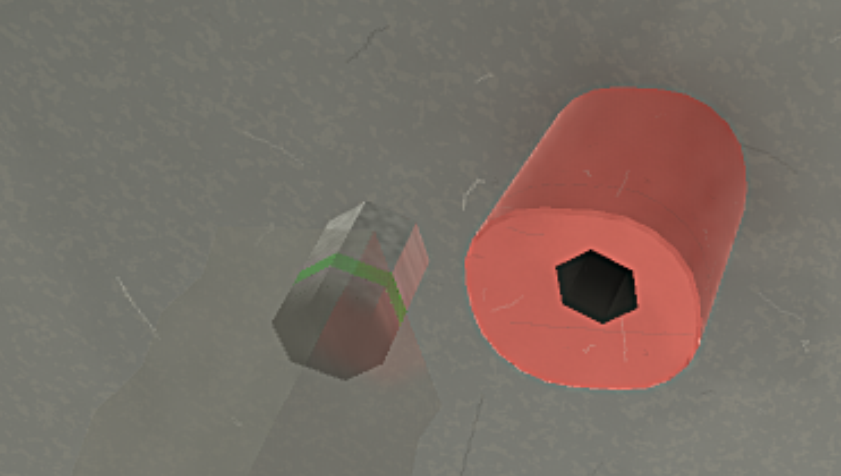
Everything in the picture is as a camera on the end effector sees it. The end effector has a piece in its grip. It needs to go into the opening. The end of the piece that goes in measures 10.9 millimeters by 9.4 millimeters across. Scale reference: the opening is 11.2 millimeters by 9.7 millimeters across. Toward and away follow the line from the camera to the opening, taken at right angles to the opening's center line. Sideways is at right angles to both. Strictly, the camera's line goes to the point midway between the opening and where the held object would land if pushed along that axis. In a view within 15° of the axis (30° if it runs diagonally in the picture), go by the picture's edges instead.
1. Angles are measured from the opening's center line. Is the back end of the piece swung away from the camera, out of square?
Yes

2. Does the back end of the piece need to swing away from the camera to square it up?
No

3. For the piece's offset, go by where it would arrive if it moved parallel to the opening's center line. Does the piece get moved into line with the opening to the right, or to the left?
right

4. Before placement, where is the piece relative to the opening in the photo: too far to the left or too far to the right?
It's too far to the left.

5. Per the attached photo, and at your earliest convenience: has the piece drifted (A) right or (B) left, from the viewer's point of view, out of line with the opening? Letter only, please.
B

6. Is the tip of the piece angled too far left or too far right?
Too far left

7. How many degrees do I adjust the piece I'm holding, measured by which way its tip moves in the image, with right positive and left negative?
7°
